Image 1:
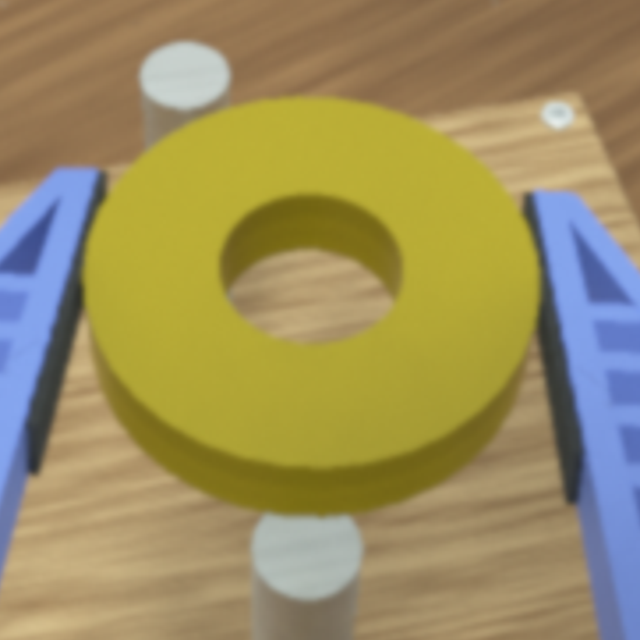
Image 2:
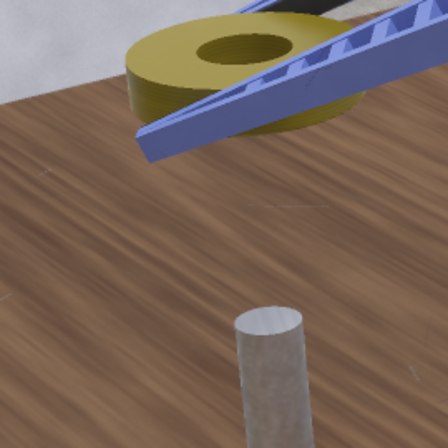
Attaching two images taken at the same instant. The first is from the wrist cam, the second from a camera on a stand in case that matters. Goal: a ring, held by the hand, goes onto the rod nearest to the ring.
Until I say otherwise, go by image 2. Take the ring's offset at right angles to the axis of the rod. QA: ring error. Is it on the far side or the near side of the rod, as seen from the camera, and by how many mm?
Near side, 1 mm
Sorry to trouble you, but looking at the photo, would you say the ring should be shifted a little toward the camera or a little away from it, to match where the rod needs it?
away
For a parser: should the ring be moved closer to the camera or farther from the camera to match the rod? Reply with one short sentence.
It should be moved farther from the camera.
